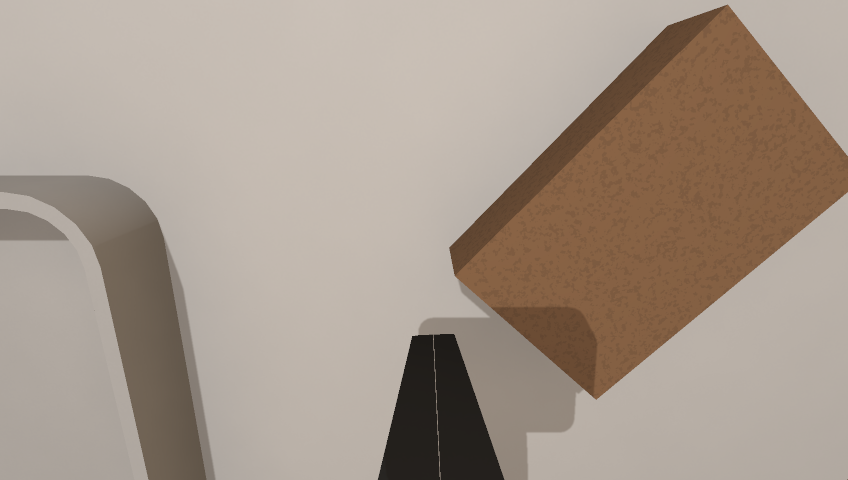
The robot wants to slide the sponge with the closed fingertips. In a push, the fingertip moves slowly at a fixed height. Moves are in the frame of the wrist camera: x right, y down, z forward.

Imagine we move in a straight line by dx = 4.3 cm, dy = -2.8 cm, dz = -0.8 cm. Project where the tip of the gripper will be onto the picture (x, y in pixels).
(564, 259)

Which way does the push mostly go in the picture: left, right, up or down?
right

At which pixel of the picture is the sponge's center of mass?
(630, 217)

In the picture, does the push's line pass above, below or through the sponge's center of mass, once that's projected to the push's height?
Through it

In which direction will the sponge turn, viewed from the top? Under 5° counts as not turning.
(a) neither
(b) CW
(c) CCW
a

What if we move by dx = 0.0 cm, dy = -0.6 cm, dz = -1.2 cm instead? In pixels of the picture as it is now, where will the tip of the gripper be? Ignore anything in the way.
(435, 331)

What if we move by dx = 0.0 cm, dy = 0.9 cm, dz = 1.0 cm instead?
(432, 356)
